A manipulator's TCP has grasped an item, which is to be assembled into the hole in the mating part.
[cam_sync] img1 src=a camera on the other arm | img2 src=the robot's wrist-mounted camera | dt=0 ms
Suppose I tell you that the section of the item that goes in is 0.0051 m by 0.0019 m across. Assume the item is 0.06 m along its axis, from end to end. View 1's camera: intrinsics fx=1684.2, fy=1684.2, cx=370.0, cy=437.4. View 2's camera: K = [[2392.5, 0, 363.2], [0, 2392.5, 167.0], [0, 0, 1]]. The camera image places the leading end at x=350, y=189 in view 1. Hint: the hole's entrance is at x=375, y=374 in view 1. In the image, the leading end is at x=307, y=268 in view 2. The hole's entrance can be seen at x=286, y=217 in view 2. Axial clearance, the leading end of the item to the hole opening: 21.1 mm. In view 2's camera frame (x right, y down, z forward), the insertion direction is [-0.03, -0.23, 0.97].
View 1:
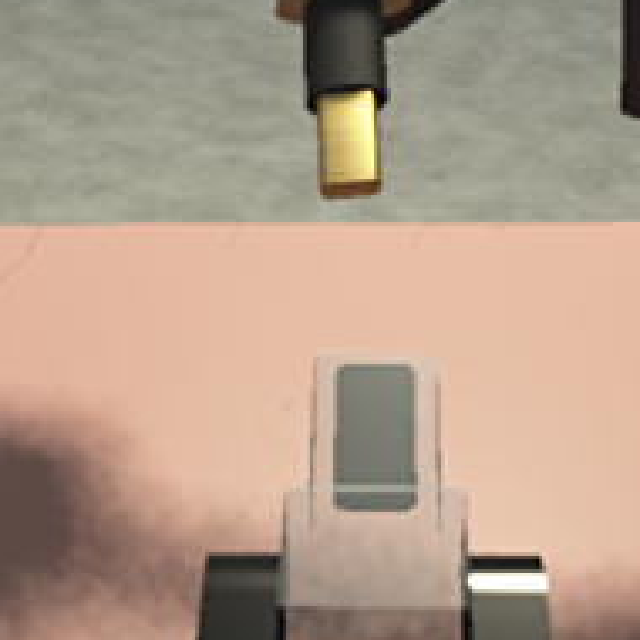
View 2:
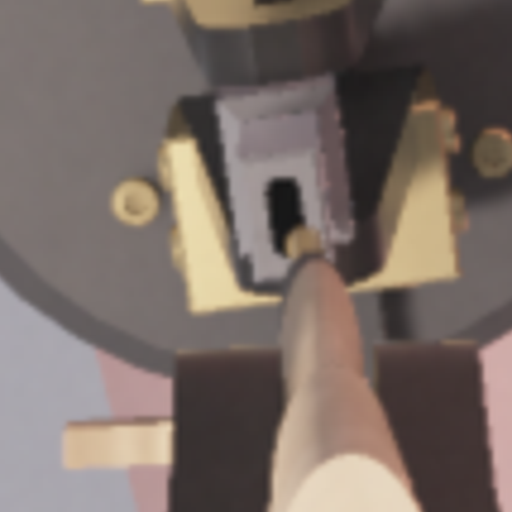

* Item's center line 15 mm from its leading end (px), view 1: x=345, y=73
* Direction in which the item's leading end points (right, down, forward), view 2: [-0.05, -0.18, 0.98]

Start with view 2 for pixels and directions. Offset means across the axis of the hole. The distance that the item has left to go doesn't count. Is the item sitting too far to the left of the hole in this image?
No

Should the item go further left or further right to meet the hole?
left
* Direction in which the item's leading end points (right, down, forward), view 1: [0.04, 0.76, -0.65]
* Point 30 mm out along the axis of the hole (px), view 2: x=285, y=352
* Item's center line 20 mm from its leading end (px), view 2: x=318, y=357

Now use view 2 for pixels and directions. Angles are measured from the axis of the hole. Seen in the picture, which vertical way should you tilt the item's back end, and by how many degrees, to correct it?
Down, 3°

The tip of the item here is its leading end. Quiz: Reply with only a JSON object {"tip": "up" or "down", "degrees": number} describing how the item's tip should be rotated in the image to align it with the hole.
{"tip": "up", "degrees": 3}

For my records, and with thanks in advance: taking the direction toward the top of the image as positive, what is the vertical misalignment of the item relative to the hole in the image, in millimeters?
+2.3 mm
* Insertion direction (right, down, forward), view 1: [-0.01, 0.77, -0.63]

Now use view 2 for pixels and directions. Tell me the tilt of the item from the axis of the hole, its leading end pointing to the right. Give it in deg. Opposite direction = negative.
-1
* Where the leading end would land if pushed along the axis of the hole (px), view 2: x=304, y=183
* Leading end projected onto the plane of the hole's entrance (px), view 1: x=346, y=389
